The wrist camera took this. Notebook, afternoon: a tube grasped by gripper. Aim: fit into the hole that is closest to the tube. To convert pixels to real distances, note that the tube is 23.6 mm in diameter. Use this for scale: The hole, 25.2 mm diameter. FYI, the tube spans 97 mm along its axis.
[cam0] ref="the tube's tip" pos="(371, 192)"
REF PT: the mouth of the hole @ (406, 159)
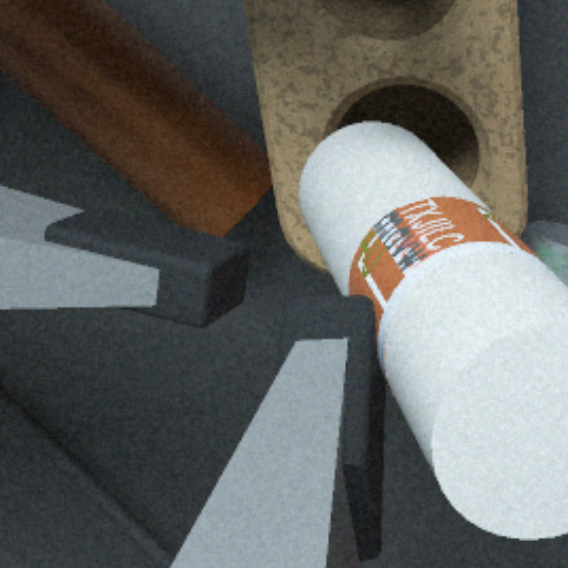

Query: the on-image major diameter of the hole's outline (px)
148 px
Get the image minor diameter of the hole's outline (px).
137 px
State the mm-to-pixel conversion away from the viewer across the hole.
5.5
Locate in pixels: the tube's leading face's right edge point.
(434, 197)
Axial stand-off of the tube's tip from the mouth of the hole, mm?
12.4 mm
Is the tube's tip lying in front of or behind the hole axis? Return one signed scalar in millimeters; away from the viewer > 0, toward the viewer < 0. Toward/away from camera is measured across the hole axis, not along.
1.5
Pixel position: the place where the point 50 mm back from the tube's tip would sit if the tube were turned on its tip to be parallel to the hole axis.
(351, 343)
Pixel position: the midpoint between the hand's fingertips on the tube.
(495, 339)
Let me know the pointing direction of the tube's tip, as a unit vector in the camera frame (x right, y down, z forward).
[-0.31, -0.39, 0.87]
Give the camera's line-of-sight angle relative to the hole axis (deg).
22°
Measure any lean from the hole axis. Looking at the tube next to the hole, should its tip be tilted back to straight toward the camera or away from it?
Its tip should be tilted back toward the camera.
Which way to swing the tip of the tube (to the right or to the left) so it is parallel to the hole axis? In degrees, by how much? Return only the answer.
Right, 12°
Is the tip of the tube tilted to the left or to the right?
The tip is tilted to the left.
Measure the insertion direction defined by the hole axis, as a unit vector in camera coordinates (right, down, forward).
[-0.07, -0.53, 0.84]
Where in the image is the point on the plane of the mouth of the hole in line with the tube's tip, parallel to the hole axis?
(375, 163)
